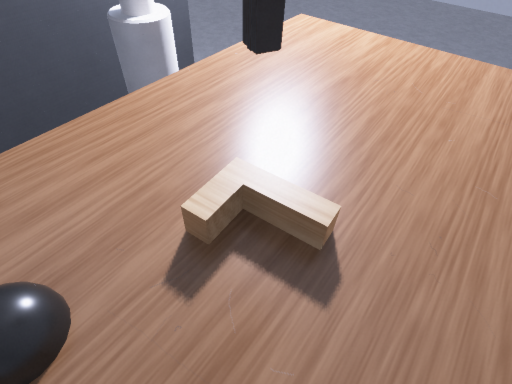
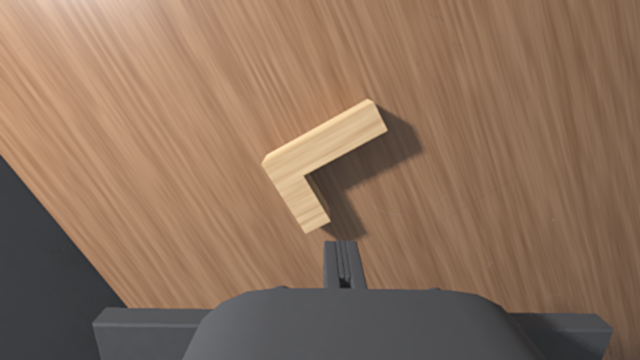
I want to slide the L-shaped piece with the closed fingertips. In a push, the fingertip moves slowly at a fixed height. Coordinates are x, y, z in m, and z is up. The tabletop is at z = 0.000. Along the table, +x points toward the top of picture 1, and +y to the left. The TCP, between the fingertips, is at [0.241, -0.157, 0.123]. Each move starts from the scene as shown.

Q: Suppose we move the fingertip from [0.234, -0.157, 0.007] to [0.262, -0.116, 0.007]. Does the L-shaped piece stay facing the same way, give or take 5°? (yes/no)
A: no

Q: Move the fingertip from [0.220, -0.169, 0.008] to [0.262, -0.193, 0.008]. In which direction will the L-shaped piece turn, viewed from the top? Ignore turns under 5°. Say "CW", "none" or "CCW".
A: CCW

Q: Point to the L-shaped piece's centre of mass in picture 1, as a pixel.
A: [256, 203]

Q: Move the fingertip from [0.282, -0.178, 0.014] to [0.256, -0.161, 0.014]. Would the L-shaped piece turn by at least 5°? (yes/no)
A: no

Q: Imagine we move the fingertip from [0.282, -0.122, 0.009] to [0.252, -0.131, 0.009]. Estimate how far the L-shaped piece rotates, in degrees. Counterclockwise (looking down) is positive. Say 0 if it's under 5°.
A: 17

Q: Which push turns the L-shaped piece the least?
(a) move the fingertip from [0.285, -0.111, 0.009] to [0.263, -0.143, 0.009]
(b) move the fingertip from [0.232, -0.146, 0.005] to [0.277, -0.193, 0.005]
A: (a)

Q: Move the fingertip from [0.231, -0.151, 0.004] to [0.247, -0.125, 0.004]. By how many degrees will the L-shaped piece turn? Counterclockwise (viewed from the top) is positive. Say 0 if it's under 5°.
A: -21

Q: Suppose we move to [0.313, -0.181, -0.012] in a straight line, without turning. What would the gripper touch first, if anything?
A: The table

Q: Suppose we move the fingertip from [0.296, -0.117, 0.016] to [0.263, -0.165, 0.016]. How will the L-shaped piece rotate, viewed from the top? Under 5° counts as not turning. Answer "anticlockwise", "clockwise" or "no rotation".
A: clockwise

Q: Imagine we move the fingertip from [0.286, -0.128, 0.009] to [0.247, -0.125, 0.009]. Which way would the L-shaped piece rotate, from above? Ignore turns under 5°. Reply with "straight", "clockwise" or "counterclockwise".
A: counterclockwise
